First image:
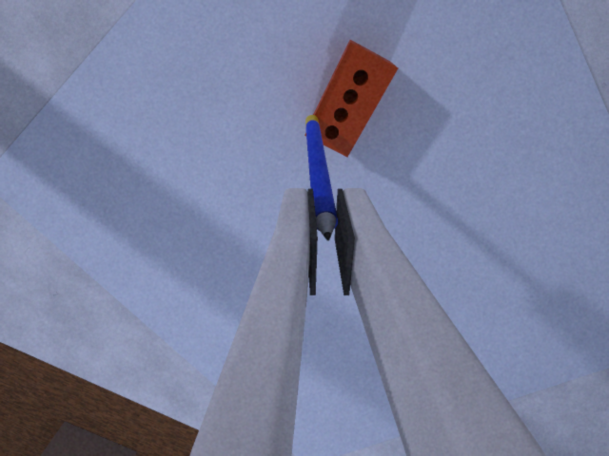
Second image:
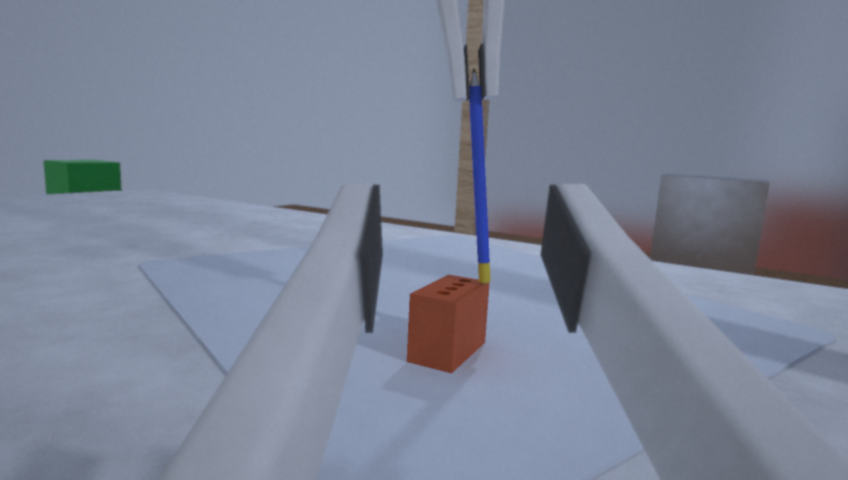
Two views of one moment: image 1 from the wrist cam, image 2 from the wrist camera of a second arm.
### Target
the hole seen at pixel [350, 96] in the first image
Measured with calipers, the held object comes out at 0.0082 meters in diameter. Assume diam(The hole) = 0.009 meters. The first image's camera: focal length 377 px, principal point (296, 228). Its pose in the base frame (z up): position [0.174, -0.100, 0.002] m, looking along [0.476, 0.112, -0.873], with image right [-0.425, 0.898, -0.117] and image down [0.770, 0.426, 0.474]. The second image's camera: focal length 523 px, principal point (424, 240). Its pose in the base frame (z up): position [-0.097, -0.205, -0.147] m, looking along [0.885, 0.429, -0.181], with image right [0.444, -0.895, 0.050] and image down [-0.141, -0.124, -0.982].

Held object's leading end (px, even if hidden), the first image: (311, 120)
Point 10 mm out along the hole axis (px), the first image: (350, 99)
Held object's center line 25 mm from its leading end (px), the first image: (313, 132)
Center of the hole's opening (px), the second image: (451, 288)
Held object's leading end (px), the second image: (484, 282)
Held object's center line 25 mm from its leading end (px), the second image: (482, 245)
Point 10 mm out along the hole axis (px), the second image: (452, 273)
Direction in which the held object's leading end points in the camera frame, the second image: [0.07, 0.99, 0.15]
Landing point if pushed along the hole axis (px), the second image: (484, 284)
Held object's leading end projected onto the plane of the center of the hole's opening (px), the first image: (311, 120)
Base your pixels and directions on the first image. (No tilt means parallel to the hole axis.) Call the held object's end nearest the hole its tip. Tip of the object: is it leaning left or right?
Left.
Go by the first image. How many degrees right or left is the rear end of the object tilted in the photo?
7° right.
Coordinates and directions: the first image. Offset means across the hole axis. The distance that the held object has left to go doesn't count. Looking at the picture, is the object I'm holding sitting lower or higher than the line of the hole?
lower
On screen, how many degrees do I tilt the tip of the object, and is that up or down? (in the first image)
2°, down
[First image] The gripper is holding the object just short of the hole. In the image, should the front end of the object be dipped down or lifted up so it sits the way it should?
down
